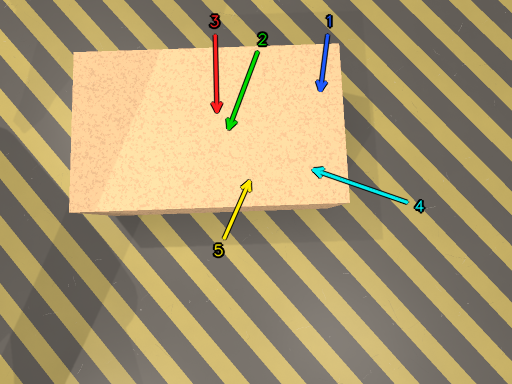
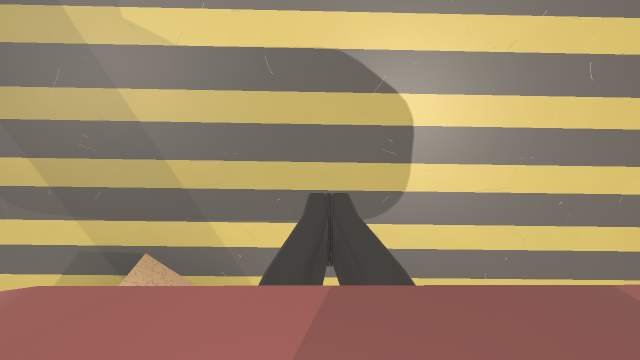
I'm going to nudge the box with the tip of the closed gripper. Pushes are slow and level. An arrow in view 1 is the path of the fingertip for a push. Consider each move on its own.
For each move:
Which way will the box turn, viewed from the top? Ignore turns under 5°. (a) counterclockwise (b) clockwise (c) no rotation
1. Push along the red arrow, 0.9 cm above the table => c
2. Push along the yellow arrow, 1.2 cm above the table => a
